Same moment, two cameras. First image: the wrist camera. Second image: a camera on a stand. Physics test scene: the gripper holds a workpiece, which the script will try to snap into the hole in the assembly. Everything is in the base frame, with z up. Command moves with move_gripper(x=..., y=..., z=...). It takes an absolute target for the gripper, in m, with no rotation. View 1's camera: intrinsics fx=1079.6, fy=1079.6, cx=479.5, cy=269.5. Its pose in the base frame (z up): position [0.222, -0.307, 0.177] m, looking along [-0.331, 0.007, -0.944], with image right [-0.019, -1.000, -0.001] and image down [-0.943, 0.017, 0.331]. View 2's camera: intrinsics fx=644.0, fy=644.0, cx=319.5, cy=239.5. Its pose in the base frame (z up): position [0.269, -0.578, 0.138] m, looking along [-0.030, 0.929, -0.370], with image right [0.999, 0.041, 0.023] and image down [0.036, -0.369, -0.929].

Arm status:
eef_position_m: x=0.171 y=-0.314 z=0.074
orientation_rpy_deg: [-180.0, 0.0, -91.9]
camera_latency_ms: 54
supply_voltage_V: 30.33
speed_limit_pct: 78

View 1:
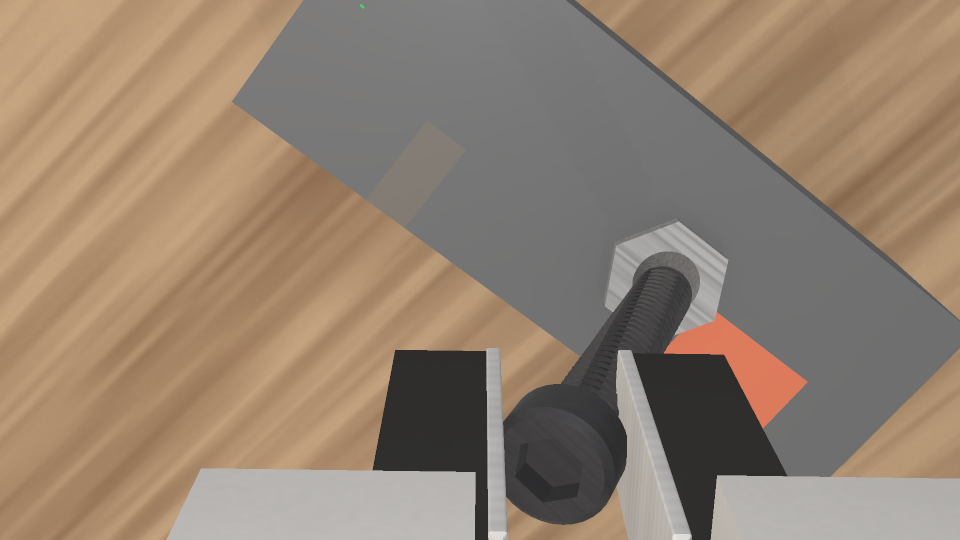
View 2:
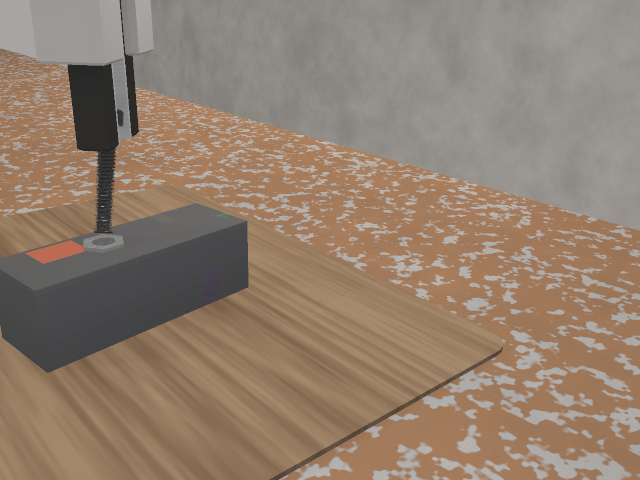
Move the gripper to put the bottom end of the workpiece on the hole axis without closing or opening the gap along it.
move_gripper(x=0.171, y=-0.315, z=0.074)
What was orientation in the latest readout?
[-180.0, 0.0, -91.9]
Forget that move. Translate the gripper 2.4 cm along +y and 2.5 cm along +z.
move_gripper(x=0.171, y=-0.290, z=0.099)
